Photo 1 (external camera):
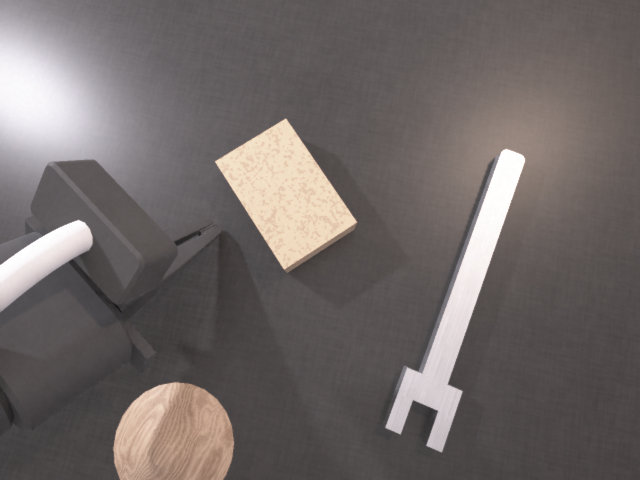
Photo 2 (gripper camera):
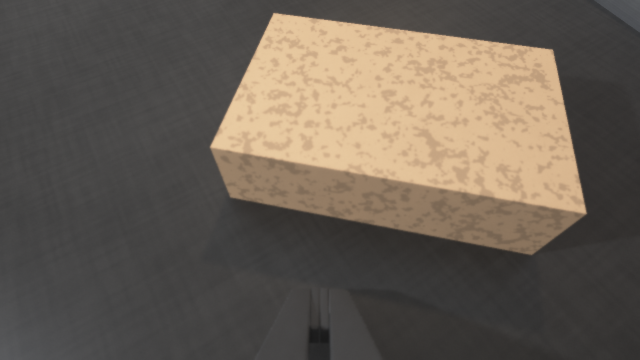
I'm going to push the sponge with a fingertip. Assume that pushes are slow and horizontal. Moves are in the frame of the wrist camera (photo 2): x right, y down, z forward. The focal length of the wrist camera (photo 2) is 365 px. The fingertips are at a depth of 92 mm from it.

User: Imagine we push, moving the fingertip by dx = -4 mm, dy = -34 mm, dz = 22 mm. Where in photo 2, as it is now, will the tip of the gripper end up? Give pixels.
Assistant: [308, 163]

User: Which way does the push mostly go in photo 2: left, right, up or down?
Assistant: up

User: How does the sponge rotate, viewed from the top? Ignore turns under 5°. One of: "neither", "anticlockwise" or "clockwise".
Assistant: clockwise

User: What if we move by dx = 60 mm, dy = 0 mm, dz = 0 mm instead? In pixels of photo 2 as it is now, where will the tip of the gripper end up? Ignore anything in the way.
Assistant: [560, 294]

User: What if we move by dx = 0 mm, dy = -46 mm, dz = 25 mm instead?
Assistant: [320, 126]

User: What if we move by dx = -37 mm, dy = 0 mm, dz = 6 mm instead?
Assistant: [180, 287]
